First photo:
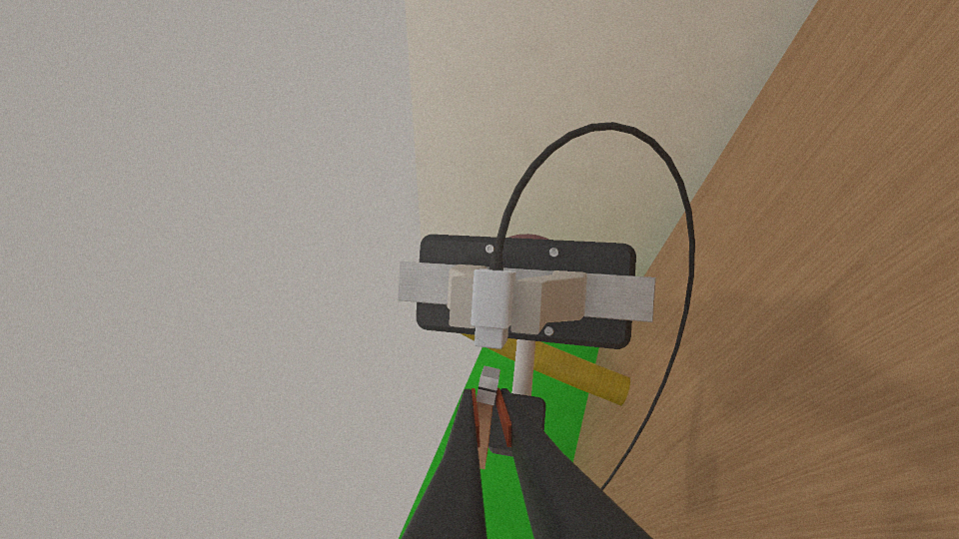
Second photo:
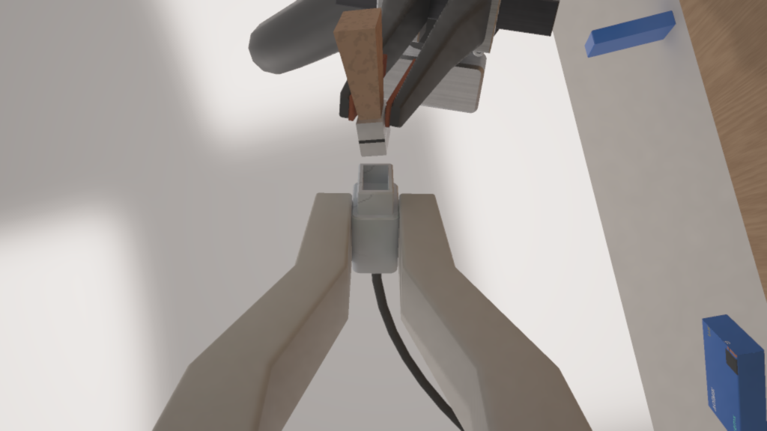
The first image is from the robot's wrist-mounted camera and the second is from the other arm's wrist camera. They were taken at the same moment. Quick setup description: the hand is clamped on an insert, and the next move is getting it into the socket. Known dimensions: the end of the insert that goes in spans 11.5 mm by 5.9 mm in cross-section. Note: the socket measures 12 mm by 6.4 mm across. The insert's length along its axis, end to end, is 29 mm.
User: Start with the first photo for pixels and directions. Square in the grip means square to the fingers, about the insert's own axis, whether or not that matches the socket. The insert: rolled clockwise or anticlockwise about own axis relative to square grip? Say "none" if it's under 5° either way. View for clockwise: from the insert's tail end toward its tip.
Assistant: Anticlockwise
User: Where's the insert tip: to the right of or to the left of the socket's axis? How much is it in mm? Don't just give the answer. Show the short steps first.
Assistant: Tip at [490, 372], socket at [491, 343]
Gap along the axis ≈ 9.8 mm
Pushed straight in, it lands at [492, 342]
Its miss has a component of 1.2 px to the right
Scale that way ≈ 3.05 px/mm
Offset = 1.2 / 3.05 = 0.4 mm
Answer: 0.4 mm right
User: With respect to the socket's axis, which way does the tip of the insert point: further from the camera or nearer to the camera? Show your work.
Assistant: Tip at [490, 372]
10 mm back along its center line: [485, 401]
If it were straight, that would be at [489, 402]
The difference has a component of 0.4 px further from the camera
At about 1.06 px/mm, that's 0.4 / 1.06 = 0.4 mm
Its tail end leans asin(0.4 / 10) = 2° that way, so its tip points nearer to the camera
Answer: Nearer
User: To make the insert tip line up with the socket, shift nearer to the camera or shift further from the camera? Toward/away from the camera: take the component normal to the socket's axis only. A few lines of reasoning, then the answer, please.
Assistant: The first photo: tip at [490, 372], socket at [491, 343]
The second photo: tip at [376, 144], socket at [375, 177]
Let g be the gap along the axis, d the offset away from the first photo's camera, and s the offset to the right in the first photo
s ≈ 0.4 mm
In the first photo it looks 9.3 mm out along the axis: 0.98 g - 0.2 d = 9.3
In the second photo it looks 7.7 mm out along the axis: 0.86 g - 0.5 d - 0.08 s = 7.7
Solving: g = 9.8 mm, d = 1.3 mm
Answer: Nearer
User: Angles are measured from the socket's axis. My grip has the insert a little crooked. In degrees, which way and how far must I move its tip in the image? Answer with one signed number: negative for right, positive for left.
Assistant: 8°
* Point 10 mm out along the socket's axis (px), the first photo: [489, 374]
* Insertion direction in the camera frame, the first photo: [0.06, -1.00, -0.01]
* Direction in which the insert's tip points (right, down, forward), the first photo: [0.19, -0.98, -0.06]
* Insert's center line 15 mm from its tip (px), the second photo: [367, 83]
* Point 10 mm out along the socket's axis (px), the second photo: [375, 140]
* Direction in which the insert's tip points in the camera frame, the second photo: [0.12, 0.80, 0.58]
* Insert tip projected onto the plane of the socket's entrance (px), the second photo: [376, 180]
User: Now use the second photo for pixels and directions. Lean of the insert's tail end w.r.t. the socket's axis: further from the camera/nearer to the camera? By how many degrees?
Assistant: 1° nearer
